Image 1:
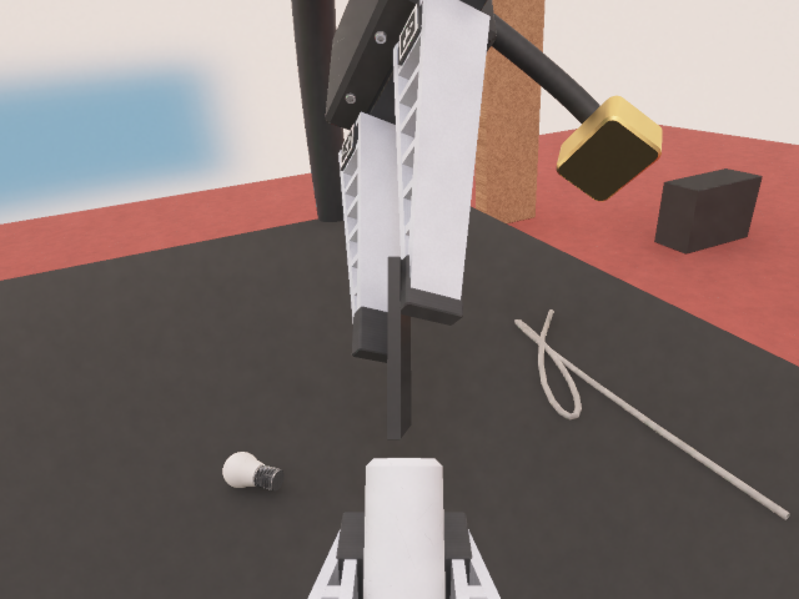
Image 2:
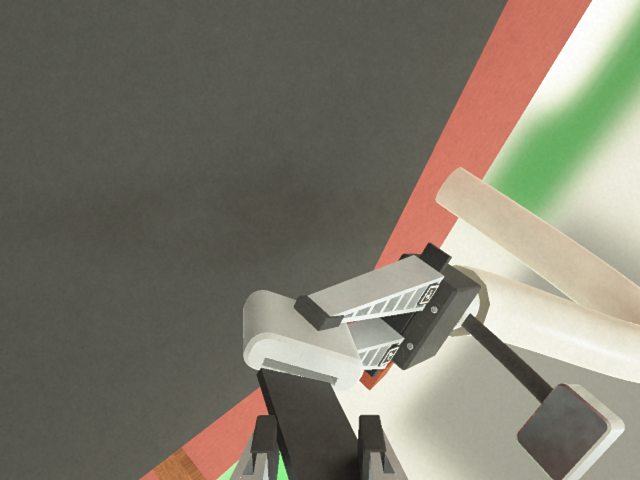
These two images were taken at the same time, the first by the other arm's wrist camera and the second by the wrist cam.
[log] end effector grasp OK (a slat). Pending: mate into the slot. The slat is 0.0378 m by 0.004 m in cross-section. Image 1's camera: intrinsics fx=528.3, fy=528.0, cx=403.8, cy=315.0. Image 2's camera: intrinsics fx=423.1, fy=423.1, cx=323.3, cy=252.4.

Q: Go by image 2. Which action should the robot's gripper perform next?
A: Tilt the slat's tail end 9° left and 6° toward the camera, pivoting on its leading end. Roll it 6° counterclockwise, as seen from its tail end. Shift the slat 0.0032 m right and 0.0055 m away from the camera. Then slide it straight in.
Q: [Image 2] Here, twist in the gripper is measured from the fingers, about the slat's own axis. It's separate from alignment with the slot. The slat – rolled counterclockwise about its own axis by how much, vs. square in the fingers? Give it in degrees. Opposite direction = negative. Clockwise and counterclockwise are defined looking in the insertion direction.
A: -34
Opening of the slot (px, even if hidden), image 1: [391, 460]
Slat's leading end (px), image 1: [400, 432]
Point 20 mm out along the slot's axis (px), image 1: [392, 398]
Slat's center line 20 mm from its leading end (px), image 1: [400, 372]
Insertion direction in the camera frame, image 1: [0.00, 0.96, -0.29]
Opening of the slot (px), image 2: [300, 372]
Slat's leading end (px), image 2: [294, 378]
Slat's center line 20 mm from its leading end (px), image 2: [309, 413]
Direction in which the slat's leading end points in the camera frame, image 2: [-0.35, -0.48, 0.81]
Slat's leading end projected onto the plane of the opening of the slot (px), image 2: [292, 364]
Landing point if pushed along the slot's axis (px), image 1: [400, 461]
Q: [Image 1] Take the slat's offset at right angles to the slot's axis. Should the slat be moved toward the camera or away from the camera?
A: toward the camera
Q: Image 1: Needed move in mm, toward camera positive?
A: 5.7 mm
